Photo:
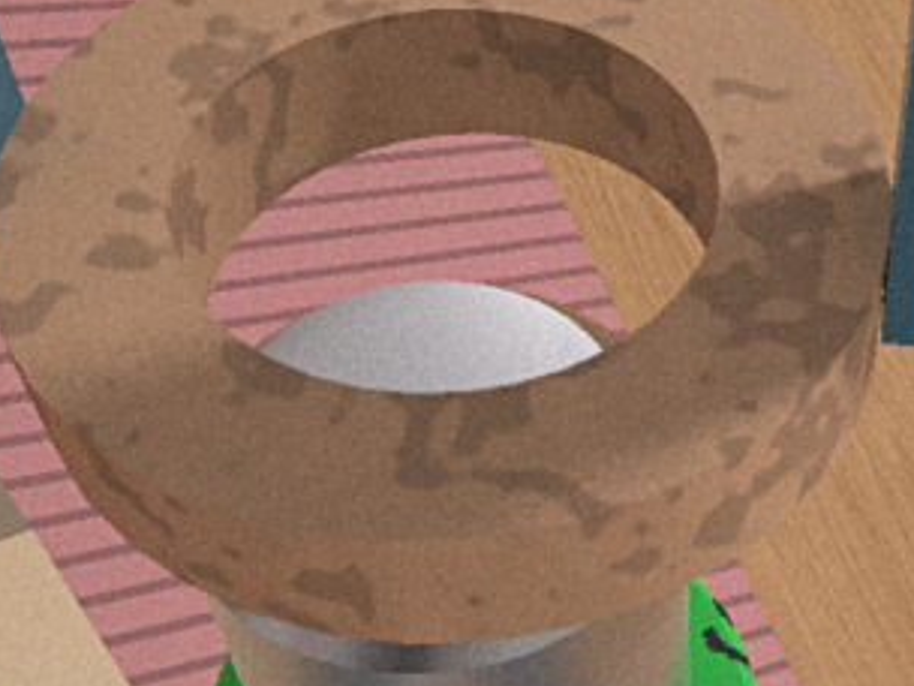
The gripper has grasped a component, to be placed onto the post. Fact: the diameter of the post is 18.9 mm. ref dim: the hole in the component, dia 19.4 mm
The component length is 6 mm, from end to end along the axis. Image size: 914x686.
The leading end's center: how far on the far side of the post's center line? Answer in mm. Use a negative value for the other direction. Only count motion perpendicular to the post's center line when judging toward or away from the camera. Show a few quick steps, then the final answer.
Leading end at (465, 307), post at (425, 428)
Gap along the axis ≈ 0.1 mm
Pushed straight on, it lands at (465, 310)
Its miss has a component of 111.2 px away from the camera
Scale that way ≈ 19.98 px/mm
Offset = 111.2 / 19.98 = 5.6 mm
Answer: 5.6
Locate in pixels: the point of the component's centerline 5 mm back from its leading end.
(448, 203)
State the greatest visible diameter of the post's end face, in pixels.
413
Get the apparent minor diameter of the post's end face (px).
309
